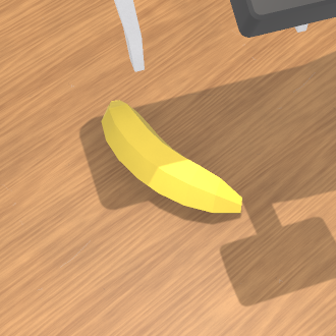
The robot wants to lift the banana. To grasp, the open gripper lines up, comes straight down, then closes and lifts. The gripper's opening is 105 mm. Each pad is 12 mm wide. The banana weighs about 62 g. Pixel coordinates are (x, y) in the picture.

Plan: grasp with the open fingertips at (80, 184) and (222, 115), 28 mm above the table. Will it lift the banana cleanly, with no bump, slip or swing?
No.
